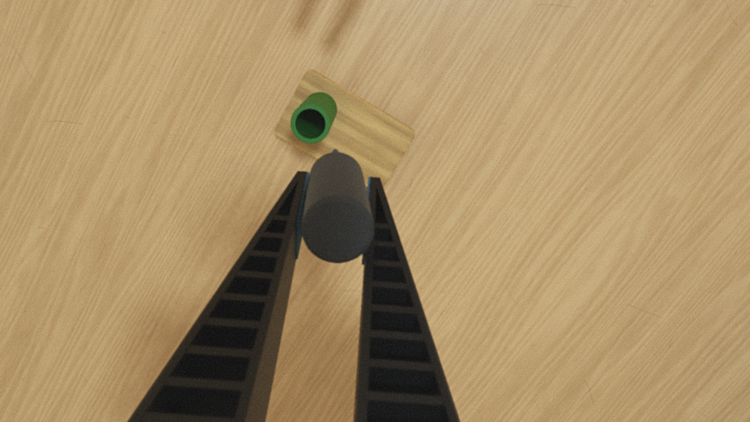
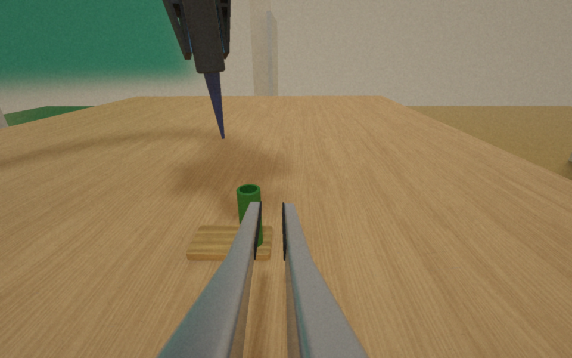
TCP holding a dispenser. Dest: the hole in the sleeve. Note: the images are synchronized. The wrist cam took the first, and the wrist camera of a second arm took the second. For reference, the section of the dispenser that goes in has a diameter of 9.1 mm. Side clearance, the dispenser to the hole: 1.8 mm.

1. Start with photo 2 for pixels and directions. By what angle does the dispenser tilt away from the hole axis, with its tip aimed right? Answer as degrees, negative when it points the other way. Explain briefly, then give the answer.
Tip at (223, 138)
50 mm back along its center line: (207, 50)
If it were straight, that would be at (213, 50)
The difference has a component of 6.3 px left
At about 1.86 px/mm, that's 6.3 / 1.86 = 3.4 mm
Its tail end leans asin(3.4 / 50) = 4° that way, so its tip points right
So: +4
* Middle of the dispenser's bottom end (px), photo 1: (335, 151)
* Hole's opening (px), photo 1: (310, 123)
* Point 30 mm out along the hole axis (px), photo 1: (301, 136)
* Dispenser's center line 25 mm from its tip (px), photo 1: (335, 167)
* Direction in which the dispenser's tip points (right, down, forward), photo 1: [-0.07, -0.30, 0.95]
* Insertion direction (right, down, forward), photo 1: [0.00, -0.30, 0.95]
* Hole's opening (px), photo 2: (248, 188)
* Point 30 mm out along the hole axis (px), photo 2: (245, 147)
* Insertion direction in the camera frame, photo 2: [0.01, 0.91, 0.42]
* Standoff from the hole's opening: 37.3 mm
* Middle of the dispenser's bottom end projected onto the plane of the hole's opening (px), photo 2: (228, 190)
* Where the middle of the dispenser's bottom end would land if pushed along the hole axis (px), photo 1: (341, 133)
